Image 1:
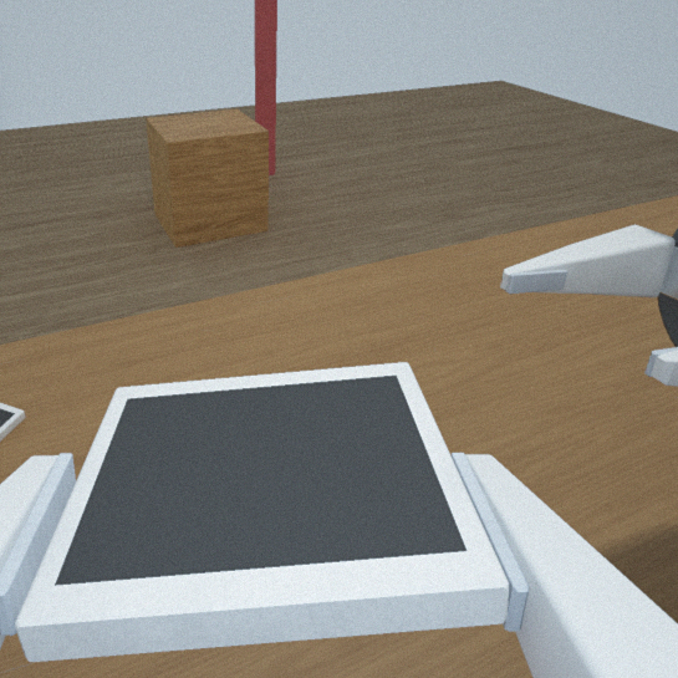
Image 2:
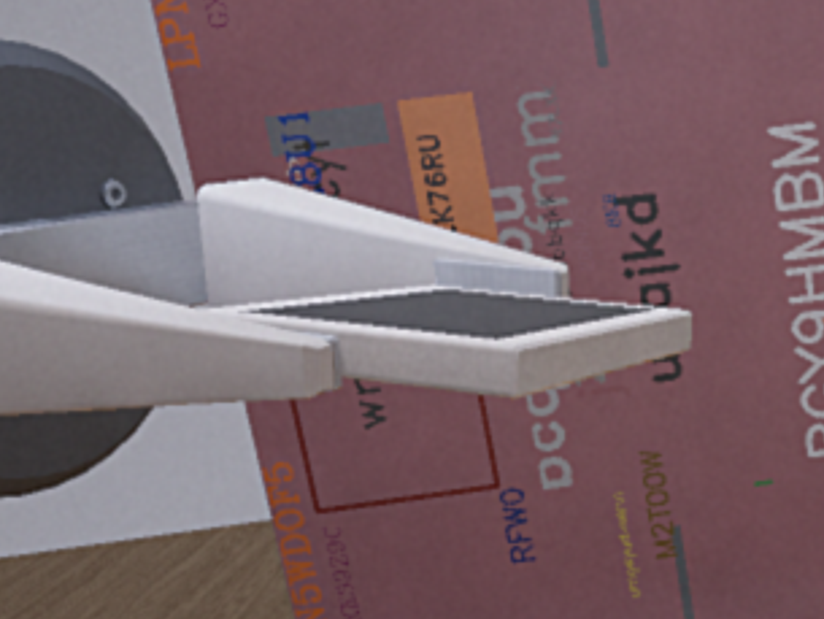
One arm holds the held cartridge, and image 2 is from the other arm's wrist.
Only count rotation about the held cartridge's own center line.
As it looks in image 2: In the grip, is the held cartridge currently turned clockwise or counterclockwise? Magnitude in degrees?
clockwise, 6°
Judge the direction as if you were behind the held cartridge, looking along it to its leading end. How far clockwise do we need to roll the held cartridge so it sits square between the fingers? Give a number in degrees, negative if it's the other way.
6
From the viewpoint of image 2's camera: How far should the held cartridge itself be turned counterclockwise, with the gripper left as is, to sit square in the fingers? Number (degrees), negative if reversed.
6
